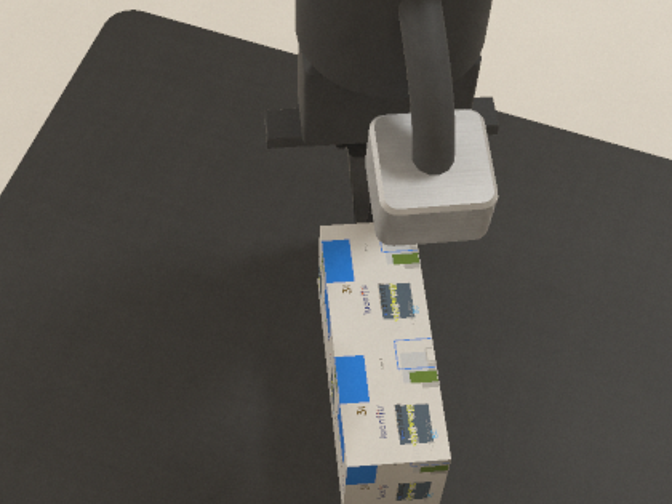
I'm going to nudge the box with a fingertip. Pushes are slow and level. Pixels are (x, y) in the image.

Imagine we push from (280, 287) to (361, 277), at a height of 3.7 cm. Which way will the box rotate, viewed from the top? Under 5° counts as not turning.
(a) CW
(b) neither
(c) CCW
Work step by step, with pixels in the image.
In the image, it goes mostly right.
The center of mass is at (378, 363). Projected to the push's height, it's at (381, 344).
The push's line passes above the center of mass.
Pushing right, above the center of mass, turns it clockwise.
Answer: a
